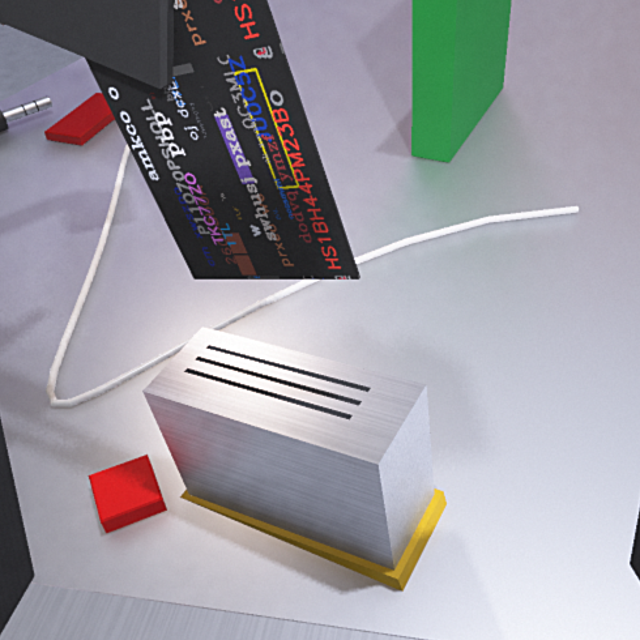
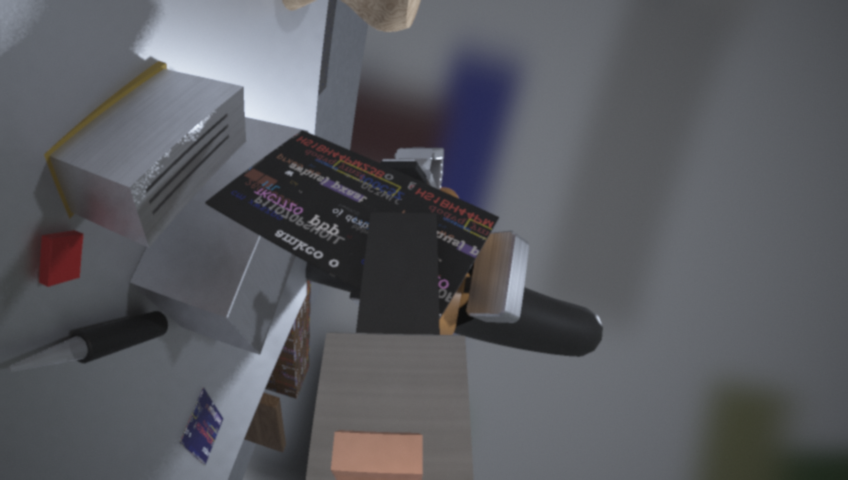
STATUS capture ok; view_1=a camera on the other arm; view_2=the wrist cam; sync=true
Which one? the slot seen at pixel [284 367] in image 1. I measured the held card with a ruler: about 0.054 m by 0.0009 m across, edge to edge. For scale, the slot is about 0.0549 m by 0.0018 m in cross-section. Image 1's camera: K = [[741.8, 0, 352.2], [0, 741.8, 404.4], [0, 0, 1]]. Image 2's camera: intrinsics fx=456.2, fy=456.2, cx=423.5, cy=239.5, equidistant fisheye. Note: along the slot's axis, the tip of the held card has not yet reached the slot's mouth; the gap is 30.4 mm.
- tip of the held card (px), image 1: [271, 278]
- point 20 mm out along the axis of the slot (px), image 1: [270, 312]
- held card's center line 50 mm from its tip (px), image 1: [188, 83]
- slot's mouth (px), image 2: [189, 148]
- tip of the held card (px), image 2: [257, 162]
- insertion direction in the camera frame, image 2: [-0.95, -0.31, 0.04]
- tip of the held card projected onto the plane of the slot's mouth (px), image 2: [192, 143]
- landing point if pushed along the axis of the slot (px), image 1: [292, 366]
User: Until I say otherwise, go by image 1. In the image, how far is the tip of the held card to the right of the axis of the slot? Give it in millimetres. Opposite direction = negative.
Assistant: +2.4
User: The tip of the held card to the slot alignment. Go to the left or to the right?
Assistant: left
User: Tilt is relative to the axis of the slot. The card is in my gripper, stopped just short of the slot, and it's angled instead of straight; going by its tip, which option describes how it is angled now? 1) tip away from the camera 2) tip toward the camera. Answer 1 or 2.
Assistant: 2
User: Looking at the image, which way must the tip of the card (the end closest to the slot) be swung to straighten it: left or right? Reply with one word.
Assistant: left
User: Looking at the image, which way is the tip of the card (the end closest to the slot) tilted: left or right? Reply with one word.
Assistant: right
